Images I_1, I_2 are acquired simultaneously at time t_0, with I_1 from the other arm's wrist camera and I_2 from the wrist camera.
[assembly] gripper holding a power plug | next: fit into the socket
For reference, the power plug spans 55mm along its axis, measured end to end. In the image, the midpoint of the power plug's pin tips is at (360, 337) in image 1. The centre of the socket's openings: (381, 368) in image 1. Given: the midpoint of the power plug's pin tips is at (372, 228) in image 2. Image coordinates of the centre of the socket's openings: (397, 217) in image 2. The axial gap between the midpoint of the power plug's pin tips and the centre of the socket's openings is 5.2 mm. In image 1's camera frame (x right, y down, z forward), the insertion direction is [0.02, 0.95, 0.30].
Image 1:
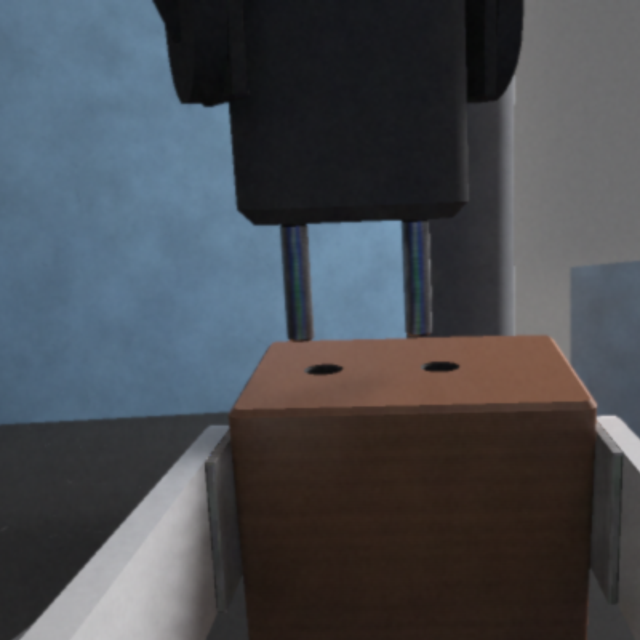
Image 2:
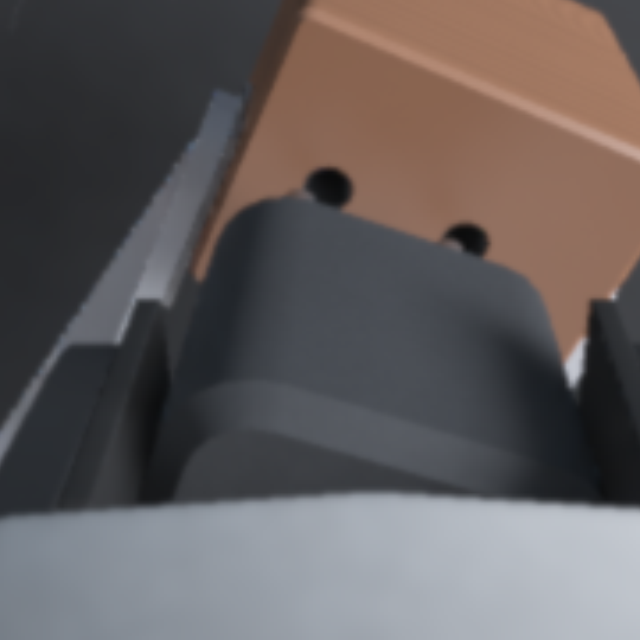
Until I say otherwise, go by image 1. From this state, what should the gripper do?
Tilt the power plug's tail end 5° toward the viewer, pivoting on its tip. Roll it 3° clockwise, as seen from its tail end. Shift the power plug 3 mm to the right. Then guide it straight in.
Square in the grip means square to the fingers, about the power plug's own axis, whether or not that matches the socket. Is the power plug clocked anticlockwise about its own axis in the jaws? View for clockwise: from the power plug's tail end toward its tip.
No
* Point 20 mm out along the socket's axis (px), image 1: (377, 245)
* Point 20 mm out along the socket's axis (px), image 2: (398, 307)
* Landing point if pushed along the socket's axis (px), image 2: (373, 207)
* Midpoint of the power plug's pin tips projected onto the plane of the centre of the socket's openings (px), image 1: (361, 368)
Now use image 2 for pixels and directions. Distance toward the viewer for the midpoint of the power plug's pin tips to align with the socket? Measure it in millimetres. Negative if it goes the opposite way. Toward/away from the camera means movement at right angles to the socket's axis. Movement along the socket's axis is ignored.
-1
